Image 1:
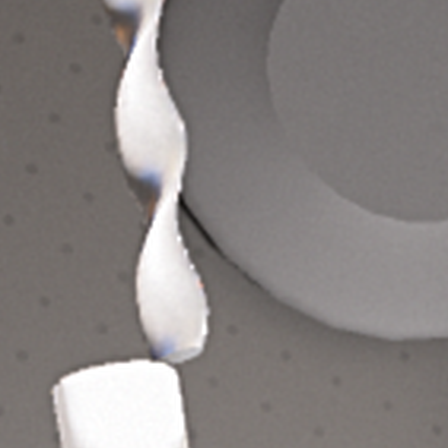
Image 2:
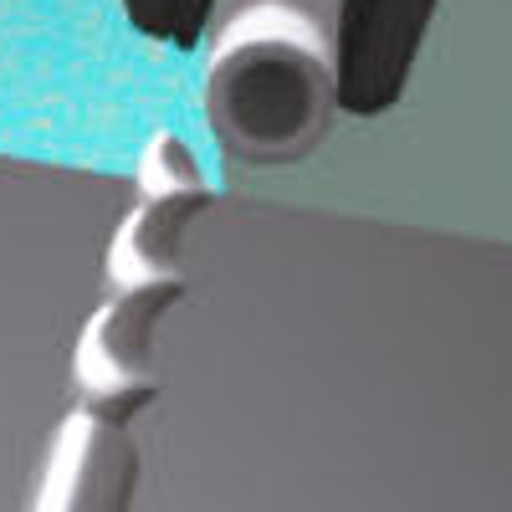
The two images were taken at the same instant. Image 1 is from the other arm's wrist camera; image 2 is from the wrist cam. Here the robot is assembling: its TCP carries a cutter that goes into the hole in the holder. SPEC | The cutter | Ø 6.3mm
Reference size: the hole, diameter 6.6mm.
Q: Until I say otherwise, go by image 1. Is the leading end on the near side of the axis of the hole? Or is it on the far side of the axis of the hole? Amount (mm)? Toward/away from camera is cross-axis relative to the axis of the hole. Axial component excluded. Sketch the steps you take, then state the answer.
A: Image 1: leading end at [177, 356], hole at [113, 378]
Image 2: leading end at [180, 167], hole at [269, 104]
Let g be the gap along the axis, d the offset away from image 1's camera, and s the offset to the right in image 1
s ≈ 5.8 mm
In image 1 it looks 1.0 mm out along the axis: 0.97 g - 0.25 d + 0.01 s = 1.0
In image 2 it looks 5.6 mm out along the axis: 0.36 g + 0.93 d - 0.11 s = 5.6
Solving: g = 2.5 mm, d = 5.8 mm
So: Far side, 5.8 mm
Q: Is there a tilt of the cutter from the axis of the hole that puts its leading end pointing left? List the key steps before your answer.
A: Leading end at [177, 356]
30 mm back along its center line: [138, 36]
If it were straight, that would be at [121, 36]
The difference has a component of 17.4 px right
At about 11.1 px/mm, that's 17.4 / 11.1 = 1.6 mm
Its tail end leans asin(1.6 / 30) = 3° that way, so its leading end points left
So: Yes
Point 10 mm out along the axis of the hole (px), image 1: [93, 265]
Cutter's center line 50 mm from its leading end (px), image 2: [81, 486]
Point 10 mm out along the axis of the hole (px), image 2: [264, 153]
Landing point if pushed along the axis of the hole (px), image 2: [182, 155]
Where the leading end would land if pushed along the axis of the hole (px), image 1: [182, 383]
